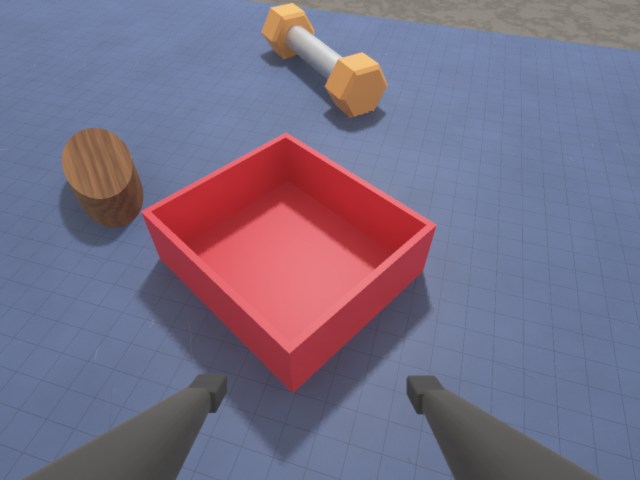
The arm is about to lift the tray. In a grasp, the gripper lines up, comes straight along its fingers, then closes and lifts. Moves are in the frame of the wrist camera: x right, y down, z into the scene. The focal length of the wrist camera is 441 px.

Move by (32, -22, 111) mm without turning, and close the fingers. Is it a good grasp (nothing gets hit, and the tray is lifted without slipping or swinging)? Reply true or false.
true

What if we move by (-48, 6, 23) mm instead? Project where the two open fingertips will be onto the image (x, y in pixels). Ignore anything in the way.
(116, 378) and (271, 379)

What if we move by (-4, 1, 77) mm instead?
(250, 336) and (368, 337)

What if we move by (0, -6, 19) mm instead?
(237, 353) and (396, 354)
